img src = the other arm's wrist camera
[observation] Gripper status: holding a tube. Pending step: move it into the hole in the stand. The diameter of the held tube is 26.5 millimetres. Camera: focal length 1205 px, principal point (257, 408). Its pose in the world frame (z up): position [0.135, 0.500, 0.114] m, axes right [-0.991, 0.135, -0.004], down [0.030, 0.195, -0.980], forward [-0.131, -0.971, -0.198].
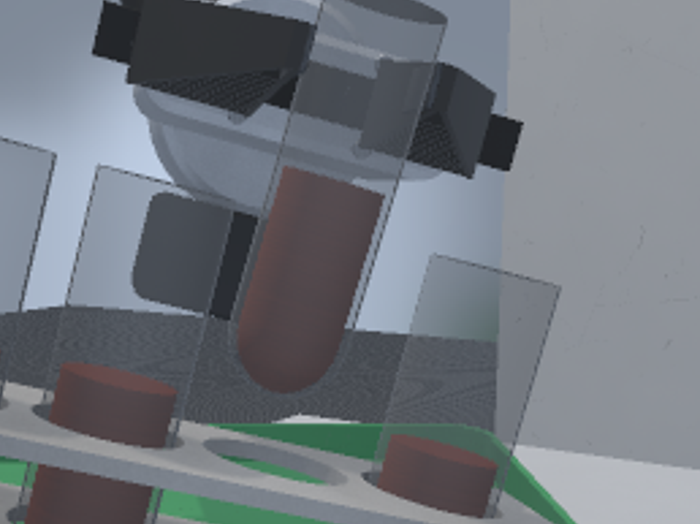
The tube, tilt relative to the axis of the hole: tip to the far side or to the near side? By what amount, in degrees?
Far side, 1.3°
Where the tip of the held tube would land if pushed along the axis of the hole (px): (261, 434)
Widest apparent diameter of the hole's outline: 151 px
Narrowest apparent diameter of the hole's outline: 27 px
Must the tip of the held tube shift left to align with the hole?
No
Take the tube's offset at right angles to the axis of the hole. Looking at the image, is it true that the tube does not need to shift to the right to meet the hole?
No
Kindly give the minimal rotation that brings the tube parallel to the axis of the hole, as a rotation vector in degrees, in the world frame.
[2, 2, 0]
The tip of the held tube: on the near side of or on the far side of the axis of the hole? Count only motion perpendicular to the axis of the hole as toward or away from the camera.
Far side
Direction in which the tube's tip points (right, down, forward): [-0.28, 0.95, 0.16]
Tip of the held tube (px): (271, 393)
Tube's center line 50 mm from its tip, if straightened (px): (330, 169)
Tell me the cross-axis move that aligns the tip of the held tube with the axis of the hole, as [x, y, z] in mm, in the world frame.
[1.0, 28.0, 0.7]
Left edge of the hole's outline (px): (202, 441)
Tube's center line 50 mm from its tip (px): (337, 170)
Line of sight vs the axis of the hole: 79.7°
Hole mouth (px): (275, 461)
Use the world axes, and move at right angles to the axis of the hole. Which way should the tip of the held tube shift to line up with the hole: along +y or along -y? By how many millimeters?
+y, 28.0 mm
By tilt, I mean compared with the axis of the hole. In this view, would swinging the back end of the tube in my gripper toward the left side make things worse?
No
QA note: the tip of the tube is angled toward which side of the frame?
Left
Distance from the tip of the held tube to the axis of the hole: 28.0 mm
